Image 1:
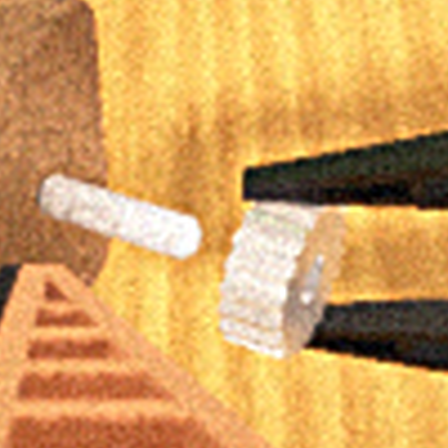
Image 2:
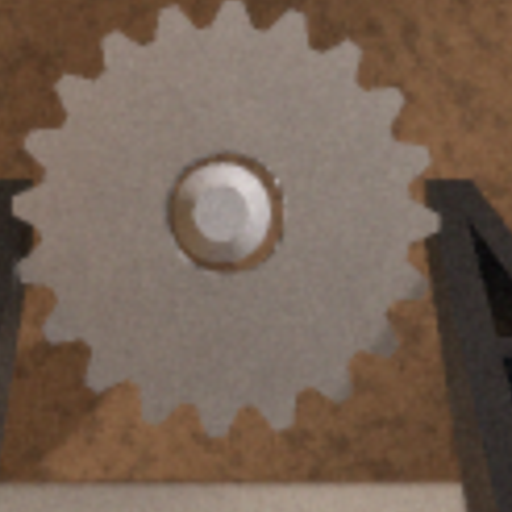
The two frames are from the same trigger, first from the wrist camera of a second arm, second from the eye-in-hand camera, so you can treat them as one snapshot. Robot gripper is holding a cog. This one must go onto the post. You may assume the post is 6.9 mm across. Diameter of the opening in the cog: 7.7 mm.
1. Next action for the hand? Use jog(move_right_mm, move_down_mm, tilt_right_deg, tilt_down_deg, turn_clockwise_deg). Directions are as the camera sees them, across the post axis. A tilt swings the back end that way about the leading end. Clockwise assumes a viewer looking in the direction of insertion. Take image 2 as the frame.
jog(-0.4, 0.0, 1, 0, 0)
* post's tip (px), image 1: (195, 241)
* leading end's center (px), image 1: (254, 258)
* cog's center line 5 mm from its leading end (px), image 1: (284, 268)
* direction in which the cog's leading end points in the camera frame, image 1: [-0.88, -0.31, 0.36]
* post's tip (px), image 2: (221, 213)
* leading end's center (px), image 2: (226, 213)
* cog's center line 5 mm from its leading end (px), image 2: (225, 213)
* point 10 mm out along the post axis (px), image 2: (220, 213)
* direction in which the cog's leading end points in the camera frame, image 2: [0.01, 0.22, 0.98]
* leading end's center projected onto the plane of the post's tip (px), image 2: (226, 212)
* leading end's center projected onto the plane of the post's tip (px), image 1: (195, 239)
